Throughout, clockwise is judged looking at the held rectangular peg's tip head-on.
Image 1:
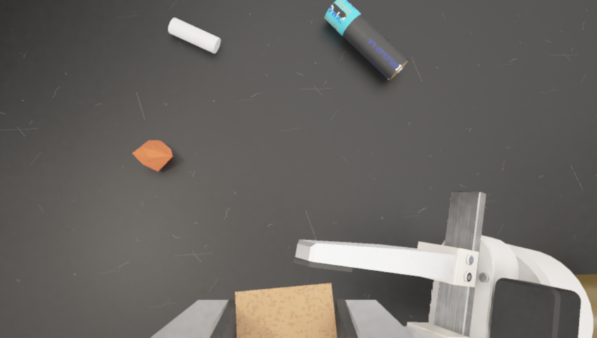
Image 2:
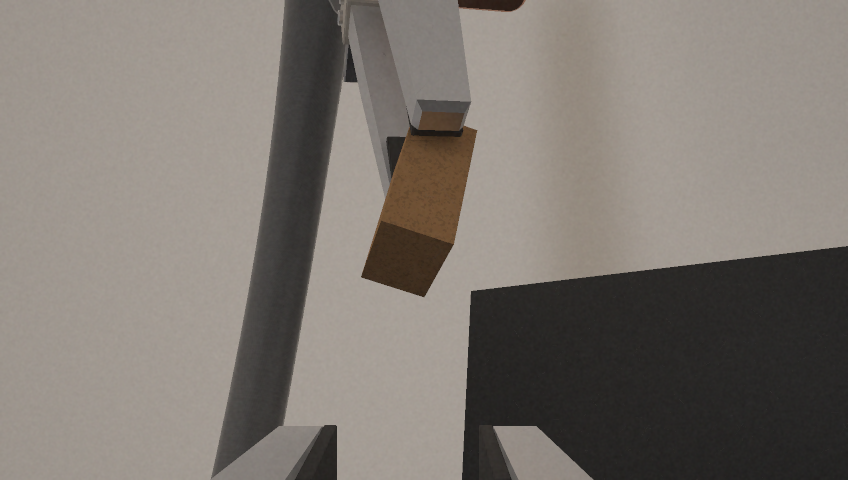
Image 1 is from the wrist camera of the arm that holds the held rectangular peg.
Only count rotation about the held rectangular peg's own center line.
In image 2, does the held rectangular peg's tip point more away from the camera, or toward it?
Toward
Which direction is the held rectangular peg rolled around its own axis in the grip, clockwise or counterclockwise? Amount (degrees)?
5° clockwise
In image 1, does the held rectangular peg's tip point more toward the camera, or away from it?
Away
